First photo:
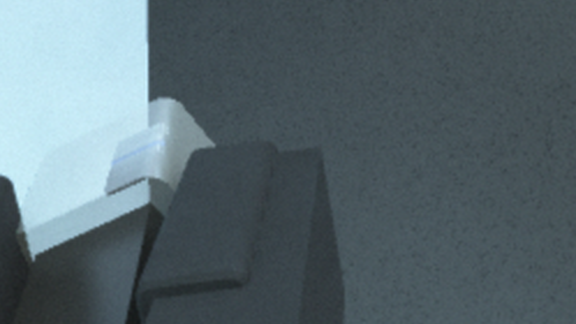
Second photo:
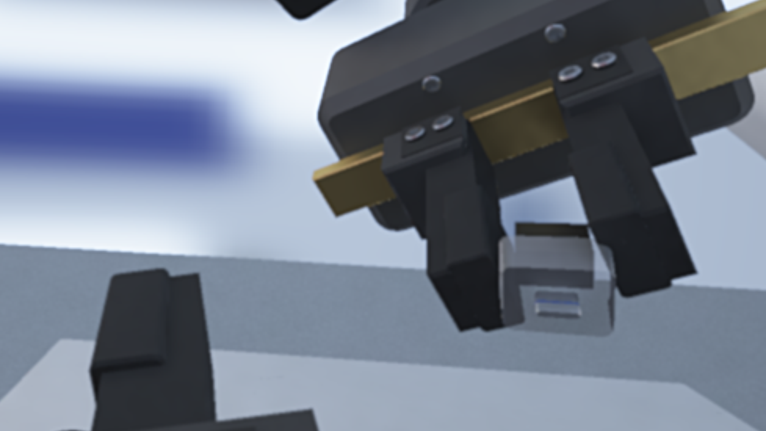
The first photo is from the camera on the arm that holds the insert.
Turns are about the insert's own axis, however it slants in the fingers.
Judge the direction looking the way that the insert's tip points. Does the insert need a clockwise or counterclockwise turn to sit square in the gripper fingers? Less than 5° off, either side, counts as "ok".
clockwise
